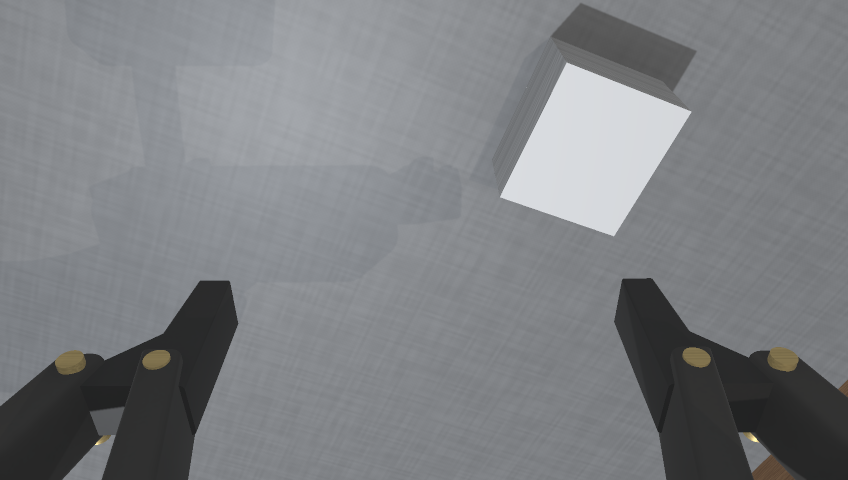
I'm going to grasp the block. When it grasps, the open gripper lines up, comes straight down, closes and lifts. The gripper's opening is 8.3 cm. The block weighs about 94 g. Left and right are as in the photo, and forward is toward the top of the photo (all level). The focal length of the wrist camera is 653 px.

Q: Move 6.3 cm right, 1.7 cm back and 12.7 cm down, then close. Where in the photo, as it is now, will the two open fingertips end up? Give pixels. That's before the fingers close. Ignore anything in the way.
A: (480, 142) and (690, 141)

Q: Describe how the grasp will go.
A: It's held firmly, and lifts cleanly.
